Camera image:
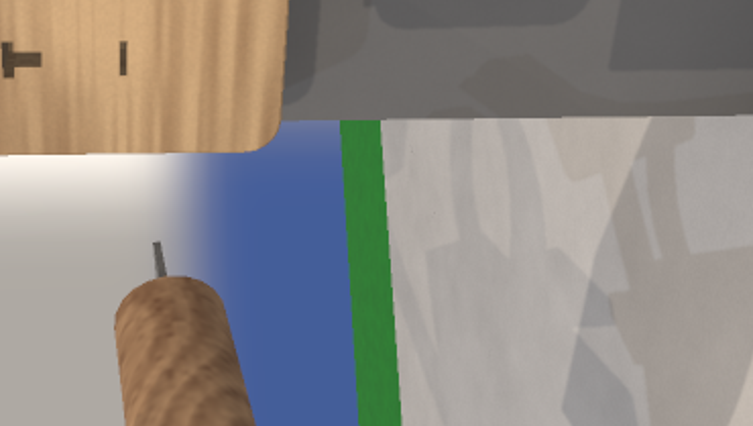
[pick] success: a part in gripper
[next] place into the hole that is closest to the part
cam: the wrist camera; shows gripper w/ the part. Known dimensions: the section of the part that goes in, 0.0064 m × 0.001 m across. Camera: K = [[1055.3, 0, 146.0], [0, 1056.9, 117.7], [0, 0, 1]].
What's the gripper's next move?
Tilt the part's tail end 3 deg left and 3 deg toward the camera, pivoting on its tip. Turn it 5 deg clockwise, as seen from its tail end. Move the part 3 mm left. Then guide it straight in.

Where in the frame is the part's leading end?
(158, 261)

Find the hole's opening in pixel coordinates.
(123, 58)

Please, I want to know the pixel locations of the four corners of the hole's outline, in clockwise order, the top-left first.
(120, 42), (127, 41), (127, 75), (120, 75)

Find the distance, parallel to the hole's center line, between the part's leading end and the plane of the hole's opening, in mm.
69 mm

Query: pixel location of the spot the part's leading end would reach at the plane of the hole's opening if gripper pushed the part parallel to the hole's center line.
(138, 59)

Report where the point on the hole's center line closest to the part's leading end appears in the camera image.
(136, 260)
